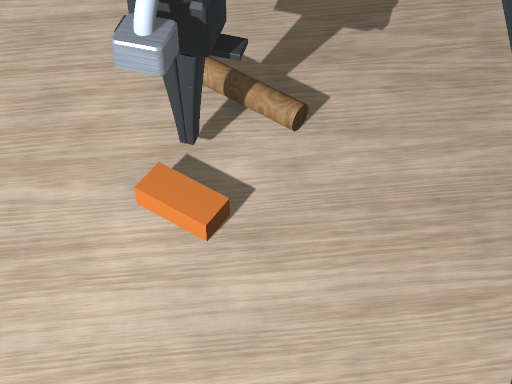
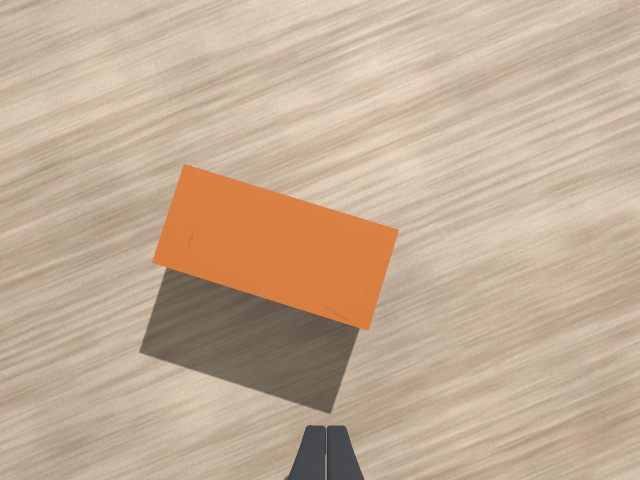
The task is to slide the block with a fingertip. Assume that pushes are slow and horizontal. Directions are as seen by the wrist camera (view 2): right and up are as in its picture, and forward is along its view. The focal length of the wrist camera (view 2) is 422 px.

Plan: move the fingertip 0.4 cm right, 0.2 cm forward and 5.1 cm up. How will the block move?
It slides, and turns counterclockwise by about 20° (seen from above).

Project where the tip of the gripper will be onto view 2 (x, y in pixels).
(338, 285)

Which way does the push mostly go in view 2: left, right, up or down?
up

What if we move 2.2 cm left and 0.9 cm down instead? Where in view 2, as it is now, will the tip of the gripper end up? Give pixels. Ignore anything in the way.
(257, 476)
